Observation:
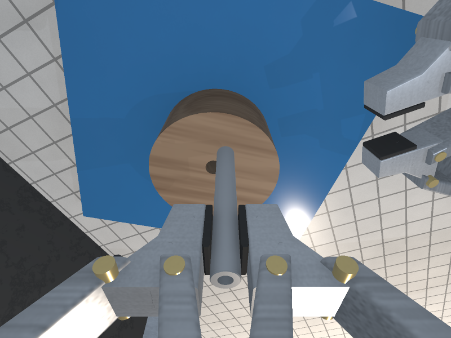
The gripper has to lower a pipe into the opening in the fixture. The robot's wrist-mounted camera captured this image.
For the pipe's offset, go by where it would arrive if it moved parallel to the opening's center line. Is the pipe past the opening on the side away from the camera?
No

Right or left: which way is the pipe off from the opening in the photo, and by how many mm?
Right, 5.3 mm

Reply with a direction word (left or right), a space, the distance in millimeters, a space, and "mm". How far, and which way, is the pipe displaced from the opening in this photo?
right 5.3 mm
